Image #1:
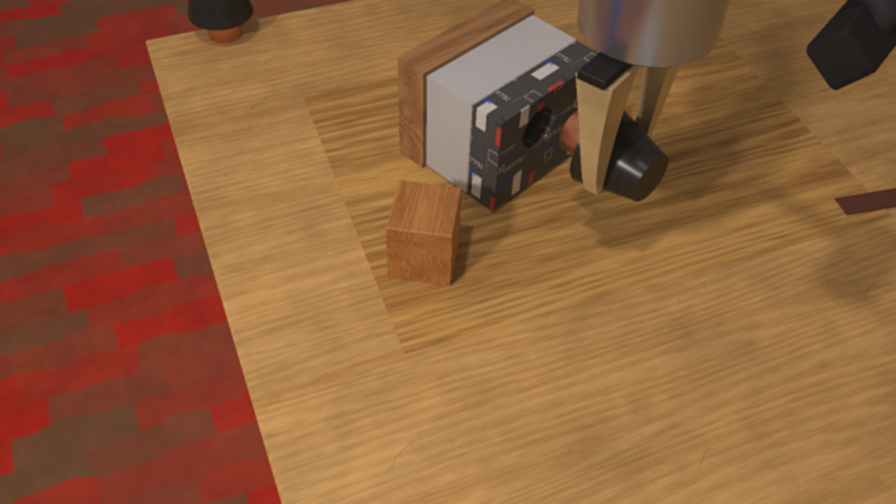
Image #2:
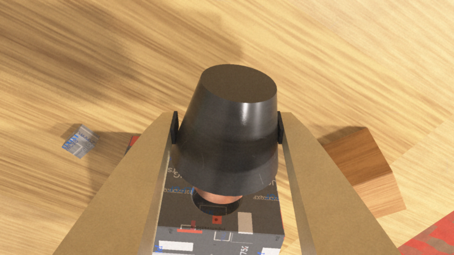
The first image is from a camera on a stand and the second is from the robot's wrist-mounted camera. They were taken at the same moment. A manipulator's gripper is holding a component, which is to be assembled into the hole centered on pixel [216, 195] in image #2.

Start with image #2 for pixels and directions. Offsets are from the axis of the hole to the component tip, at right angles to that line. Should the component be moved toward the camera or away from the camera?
away from the camera
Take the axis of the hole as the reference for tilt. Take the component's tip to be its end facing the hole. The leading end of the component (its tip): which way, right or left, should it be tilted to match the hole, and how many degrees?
Right, 2°
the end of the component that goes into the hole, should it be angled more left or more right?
right
